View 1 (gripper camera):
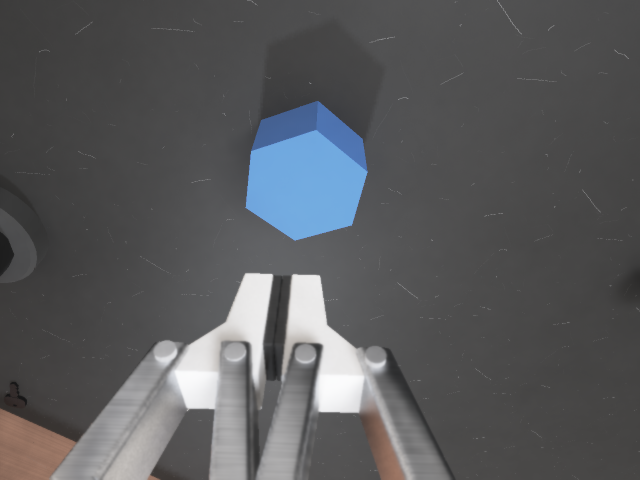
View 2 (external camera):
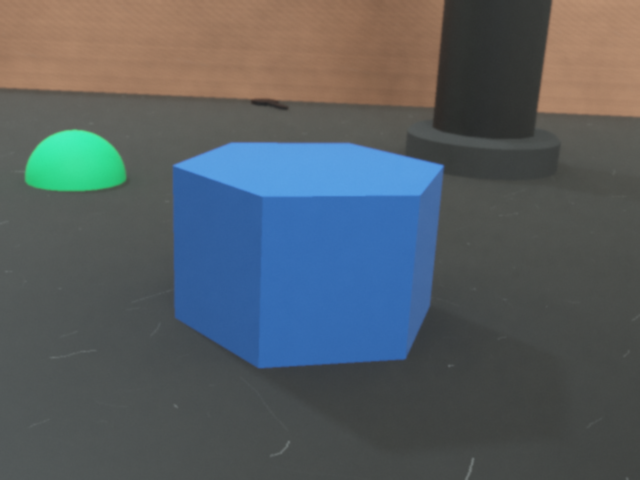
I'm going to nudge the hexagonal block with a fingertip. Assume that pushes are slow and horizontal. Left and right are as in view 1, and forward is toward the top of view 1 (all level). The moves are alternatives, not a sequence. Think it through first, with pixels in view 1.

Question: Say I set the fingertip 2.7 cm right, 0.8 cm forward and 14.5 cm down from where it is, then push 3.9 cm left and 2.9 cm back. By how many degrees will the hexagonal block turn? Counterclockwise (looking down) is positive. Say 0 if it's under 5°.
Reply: Center of mass: (306, 172)
Path: (355, 91) to (286, 141)
Looking along the push, its line passes 2.6 cm right of the center of mass.
Pushing on the right turns it counterclockwise.
Answer: 31

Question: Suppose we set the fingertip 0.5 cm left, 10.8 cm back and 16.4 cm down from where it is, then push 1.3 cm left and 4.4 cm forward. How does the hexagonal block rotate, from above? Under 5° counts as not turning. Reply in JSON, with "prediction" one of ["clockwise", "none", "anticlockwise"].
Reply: Center of mass: (306, 172)
Path: (302, 237) to (281, 186)
Looking along the push, its line passes 2.2 cm left of the center of mass.
Pushing on the left turns it clockwise.
Answer: {"prediction": "clockwise"}

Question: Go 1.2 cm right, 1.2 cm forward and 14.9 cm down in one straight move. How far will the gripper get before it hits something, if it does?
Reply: Path of the gripper's tip: (283, 293) to (328, 80)
Height above the table: 17.5 cm to 2.6 cm
Nothing is in the way.
Answer: All the way
